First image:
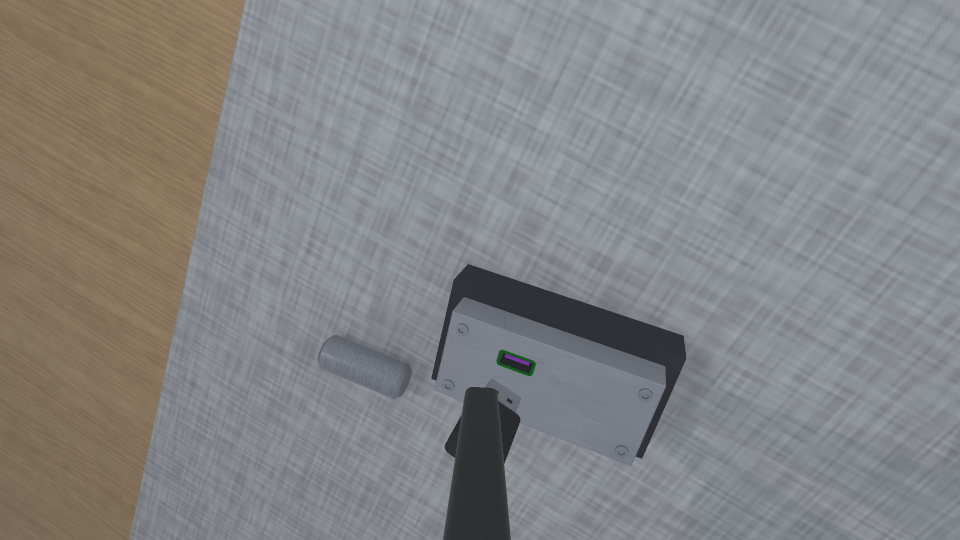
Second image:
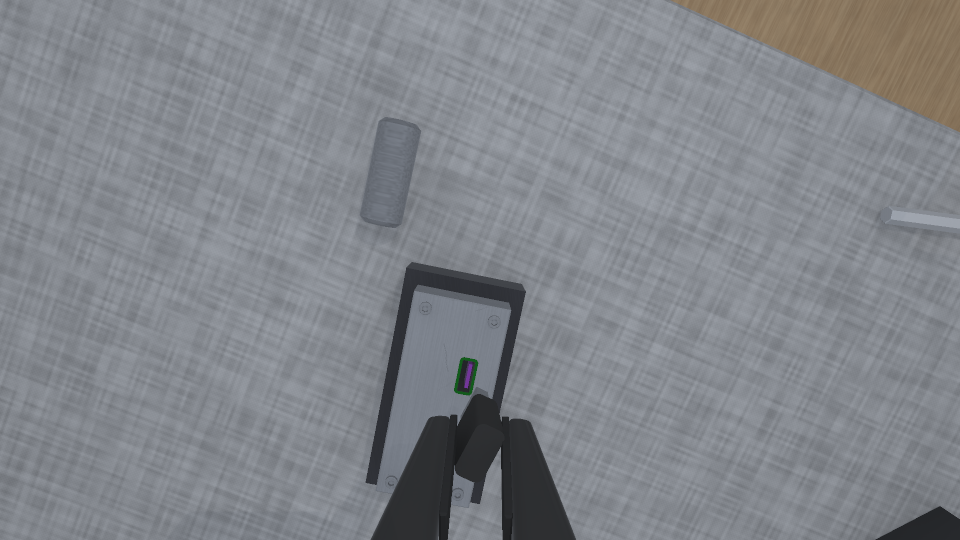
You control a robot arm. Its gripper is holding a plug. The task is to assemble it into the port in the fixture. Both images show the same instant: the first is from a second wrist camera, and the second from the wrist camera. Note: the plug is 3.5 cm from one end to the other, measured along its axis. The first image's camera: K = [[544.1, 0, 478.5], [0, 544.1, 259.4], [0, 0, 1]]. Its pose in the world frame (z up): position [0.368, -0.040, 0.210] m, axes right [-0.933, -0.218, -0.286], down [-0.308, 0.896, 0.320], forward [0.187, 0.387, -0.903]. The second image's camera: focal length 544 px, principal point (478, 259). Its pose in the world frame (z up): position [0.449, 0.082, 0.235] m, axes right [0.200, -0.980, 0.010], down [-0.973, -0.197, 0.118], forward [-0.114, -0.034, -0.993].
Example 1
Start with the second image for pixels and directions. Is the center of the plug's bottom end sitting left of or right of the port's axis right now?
right

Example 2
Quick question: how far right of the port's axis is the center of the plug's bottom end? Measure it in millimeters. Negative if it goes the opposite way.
3

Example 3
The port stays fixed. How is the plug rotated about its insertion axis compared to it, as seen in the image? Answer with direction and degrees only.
clockwise 16.0 degrees

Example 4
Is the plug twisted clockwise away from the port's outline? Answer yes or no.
Yes

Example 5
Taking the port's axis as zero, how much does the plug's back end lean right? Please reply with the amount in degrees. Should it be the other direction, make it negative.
2.5

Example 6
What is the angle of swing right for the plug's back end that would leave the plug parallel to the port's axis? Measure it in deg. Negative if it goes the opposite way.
-2.5

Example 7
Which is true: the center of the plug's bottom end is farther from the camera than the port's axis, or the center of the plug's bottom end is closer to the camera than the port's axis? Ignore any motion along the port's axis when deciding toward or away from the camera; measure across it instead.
farther

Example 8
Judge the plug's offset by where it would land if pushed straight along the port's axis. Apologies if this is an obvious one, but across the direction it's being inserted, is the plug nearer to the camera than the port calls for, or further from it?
further

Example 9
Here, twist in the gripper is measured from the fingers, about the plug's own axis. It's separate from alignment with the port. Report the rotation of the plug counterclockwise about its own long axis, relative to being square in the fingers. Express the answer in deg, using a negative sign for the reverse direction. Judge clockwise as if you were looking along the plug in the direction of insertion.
-25.8

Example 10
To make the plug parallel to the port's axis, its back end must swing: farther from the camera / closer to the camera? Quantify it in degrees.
closer, 0.4 degrees

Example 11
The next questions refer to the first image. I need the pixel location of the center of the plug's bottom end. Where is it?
(503, 392)

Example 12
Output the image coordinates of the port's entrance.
(515, 362)

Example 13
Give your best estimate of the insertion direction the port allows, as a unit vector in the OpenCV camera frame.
[0.29, -0.32, 0.90]

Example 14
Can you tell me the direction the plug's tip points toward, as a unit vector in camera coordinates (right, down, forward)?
[0.28, -0.28, 0.92]

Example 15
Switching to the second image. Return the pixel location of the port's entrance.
(466, 376)

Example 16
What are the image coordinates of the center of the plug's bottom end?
(474, 404)

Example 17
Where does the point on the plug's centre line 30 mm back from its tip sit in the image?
(478, 445)

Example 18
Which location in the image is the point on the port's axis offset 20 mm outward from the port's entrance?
(465, 395)

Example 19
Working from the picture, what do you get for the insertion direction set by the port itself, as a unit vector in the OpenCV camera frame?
[-0.01, -0.12, 0.99]

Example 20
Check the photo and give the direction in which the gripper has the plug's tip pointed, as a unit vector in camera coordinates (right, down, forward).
[-0.05, -0.13, 0.99]

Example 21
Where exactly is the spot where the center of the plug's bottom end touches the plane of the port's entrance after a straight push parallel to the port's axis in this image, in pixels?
(473, 379)

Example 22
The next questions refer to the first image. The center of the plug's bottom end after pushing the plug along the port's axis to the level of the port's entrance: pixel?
(519, 356)

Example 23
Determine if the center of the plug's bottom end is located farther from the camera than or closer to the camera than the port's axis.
closer
